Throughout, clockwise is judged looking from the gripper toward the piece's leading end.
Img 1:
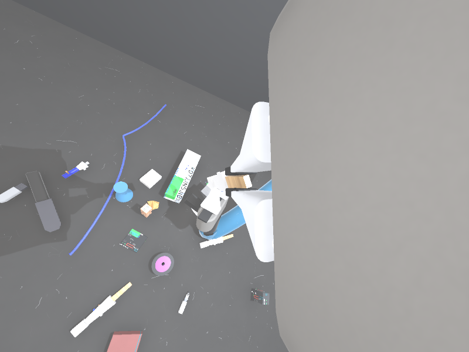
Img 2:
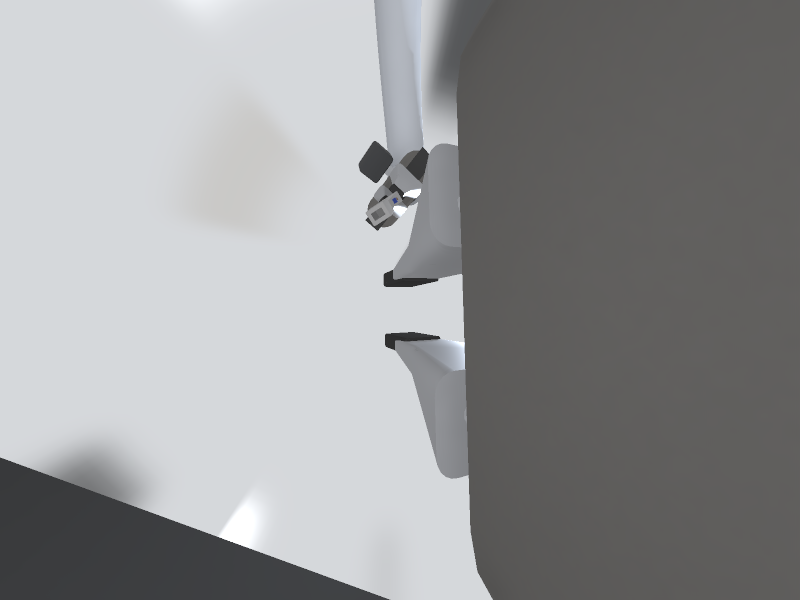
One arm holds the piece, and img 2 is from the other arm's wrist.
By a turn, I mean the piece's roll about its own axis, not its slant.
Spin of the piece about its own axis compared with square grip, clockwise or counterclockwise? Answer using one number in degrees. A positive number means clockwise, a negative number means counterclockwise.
-17
